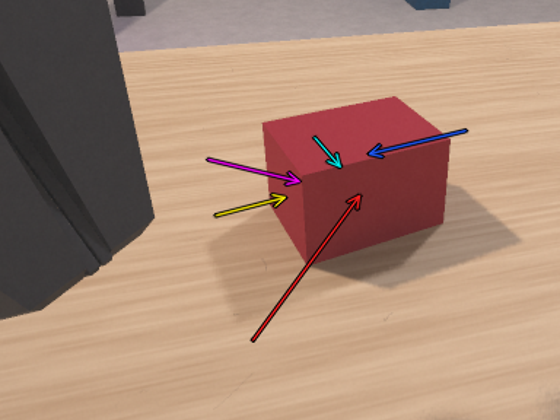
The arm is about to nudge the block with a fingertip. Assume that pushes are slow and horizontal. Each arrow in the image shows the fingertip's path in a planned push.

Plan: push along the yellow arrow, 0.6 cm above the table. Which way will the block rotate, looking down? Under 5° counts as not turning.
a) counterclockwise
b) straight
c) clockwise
c

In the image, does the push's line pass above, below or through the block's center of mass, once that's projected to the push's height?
Above it

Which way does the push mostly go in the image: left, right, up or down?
right

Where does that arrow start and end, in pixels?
From (215, 215) to (284, 197)
